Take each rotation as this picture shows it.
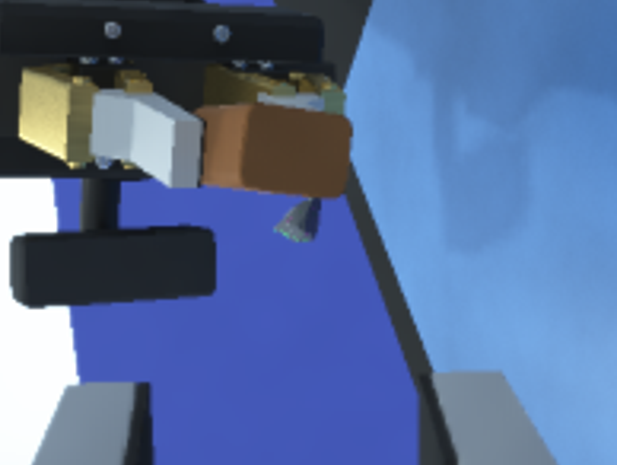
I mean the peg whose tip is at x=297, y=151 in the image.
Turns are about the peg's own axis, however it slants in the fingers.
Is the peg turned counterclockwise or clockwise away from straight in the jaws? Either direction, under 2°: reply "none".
clockwise
